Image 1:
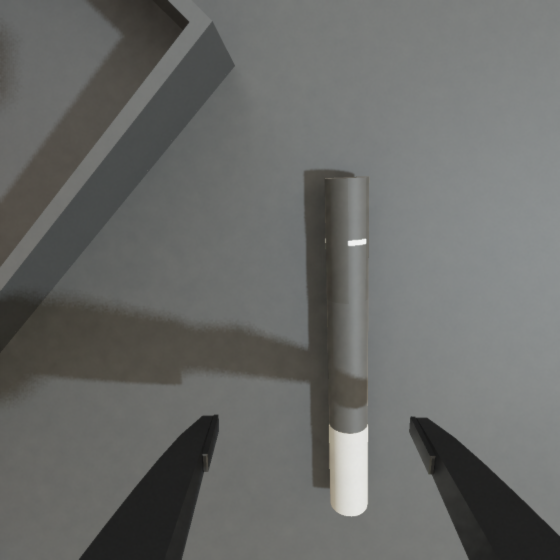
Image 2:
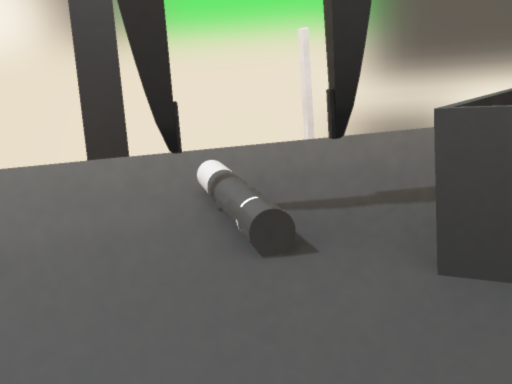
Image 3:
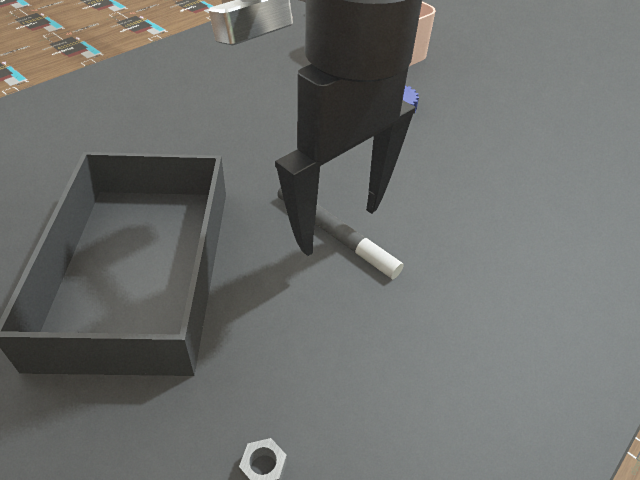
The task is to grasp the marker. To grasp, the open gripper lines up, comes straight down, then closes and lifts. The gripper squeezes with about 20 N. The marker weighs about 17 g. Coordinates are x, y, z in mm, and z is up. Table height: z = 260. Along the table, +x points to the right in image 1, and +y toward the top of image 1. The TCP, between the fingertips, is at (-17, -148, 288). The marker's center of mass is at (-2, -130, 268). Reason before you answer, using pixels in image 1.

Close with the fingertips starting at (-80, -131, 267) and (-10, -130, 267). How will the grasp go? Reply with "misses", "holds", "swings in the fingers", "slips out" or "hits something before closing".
Open fingertips: (156, 355) and (328, 355)
Their height above the table: 7 mm
Way in: a finger hits the marker at (340, 357).
Answer: hits something before closing
